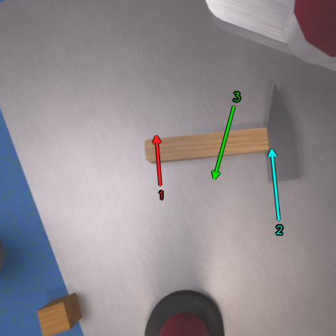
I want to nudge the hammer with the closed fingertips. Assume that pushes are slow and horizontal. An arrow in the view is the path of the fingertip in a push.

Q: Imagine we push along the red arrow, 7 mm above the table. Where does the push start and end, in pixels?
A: From (160, 184) to (156, 136)

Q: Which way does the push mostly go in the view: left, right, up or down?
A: up

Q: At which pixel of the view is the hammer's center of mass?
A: (273, 142)

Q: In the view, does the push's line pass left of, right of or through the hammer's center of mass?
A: Left of it

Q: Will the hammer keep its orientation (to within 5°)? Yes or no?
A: No
